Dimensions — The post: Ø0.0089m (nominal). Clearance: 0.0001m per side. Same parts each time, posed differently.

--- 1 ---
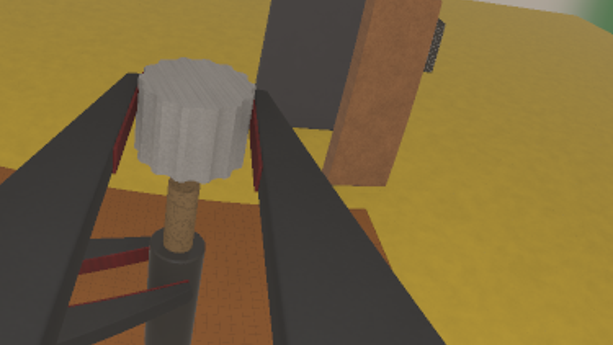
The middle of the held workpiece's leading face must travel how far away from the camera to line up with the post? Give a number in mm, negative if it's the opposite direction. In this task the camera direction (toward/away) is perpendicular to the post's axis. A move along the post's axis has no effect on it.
4.0
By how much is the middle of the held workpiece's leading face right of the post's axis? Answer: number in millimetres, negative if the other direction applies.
0.4
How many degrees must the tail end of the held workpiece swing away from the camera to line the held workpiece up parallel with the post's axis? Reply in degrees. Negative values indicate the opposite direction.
0
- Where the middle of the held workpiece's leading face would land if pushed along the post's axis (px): (184, 192)

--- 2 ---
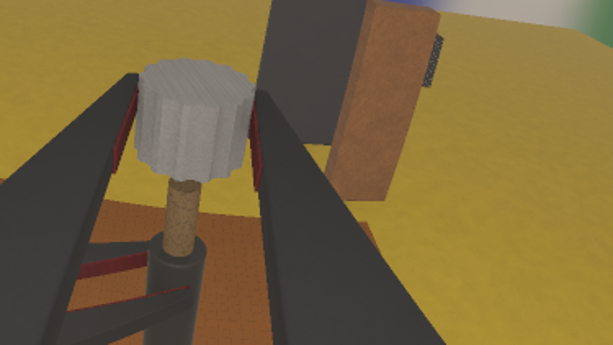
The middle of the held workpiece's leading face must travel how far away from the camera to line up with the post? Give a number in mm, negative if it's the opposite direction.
0.0
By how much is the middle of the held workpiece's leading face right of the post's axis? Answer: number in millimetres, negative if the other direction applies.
0.0
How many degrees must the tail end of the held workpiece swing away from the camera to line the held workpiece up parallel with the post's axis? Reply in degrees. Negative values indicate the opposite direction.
0
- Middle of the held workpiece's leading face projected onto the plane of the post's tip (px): (185, 182)

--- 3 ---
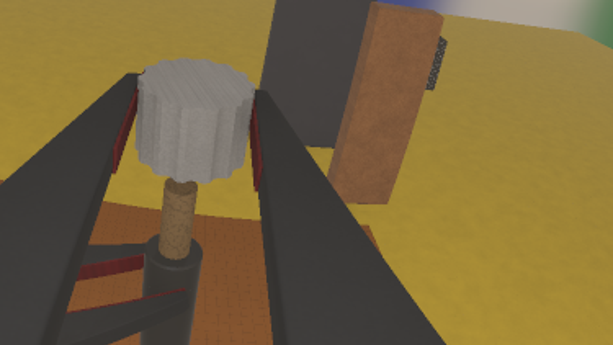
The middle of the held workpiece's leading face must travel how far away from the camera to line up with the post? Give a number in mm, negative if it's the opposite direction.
-1.2
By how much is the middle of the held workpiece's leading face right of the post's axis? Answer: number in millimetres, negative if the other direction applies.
1.3
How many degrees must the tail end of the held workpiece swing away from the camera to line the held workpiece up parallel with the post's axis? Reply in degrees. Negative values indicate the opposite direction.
2
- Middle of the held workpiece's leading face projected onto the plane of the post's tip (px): (186, 183)

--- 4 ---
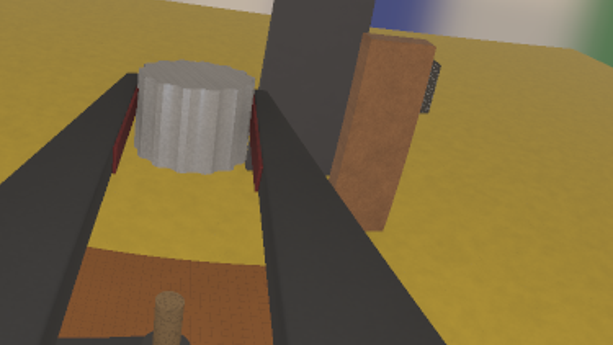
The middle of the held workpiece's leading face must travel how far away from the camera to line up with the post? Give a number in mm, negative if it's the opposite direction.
0.9
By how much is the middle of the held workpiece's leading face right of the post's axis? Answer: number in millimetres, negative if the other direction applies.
1.4
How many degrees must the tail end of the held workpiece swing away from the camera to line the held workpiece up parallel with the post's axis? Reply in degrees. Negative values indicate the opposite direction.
-7
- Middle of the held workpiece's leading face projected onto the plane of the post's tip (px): (174, 303)

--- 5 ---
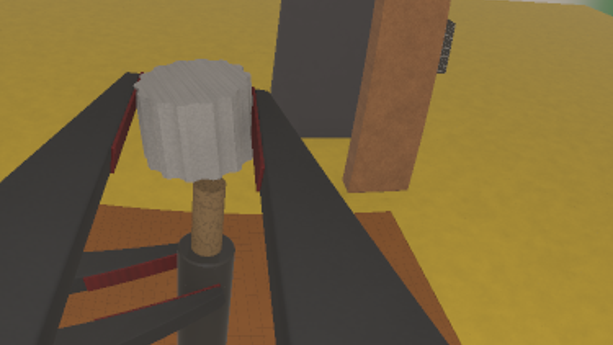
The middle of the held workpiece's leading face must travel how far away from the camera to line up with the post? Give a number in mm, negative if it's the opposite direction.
2.1
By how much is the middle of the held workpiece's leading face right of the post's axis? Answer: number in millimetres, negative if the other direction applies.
-2.9
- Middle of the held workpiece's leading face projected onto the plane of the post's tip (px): (198, 187)
